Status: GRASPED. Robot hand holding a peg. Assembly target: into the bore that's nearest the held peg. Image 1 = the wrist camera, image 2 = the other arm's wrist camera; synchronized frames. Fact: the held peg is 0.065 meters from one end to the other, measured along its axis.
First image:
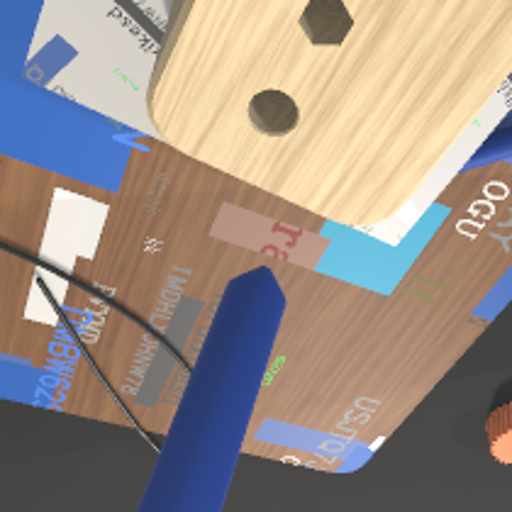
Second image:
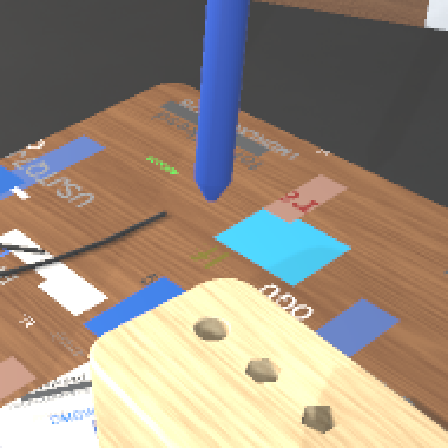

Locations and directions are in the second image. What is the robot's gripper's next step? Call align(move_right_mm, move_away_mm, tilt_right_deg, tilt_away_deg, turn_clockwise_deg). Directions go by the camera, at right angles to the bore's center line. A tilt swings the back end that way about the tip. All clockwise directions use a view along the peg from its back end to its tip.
align(0.9, 0.4, -4, -10, 0)
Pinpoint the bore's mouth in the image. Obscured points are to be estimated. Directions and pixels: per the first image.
(272, 113)
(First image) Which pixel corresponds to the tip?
(264, 272)
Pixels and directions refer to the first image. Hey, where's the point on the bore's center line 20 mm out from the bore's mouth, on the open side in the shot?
(267, 175)
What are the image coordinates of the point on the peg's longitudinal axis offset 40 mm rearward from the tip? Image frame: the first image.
(183, 500)
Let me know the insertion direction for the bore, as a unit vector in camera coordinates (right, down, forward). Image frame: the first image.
[-0.06, -0.75, 0.66]
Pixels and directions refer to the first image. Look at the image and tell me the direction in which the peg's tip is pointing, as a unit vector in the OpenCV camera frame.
[0.13, -0.74, 0.66]
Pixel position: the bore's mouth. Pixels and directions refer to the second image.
(212, 328)
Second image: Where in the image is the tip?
(211, 199)
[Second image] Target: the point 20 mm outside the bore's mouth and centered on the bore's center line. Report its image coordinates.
(213, 272)
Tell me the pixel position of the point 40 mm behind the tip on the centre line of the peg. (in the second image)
(225, 36)
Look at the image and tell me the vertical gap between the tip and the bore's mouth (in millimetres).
43.7 mm
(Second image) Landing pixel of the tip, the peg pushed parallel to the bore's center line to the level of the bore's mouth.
(208, 329)
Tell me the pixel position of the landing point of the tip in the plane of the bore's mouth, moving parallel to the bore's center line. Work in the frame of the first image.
(276, 116)
